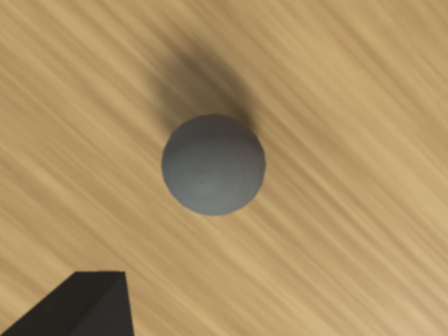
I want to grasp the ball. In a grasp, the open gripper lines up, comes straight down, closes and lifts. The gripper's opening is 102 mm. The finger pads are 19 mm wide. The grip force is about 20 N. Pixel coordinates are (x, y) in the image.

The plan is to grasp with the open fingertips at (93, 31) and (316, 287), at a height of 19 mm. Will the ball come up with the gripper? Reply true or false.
true
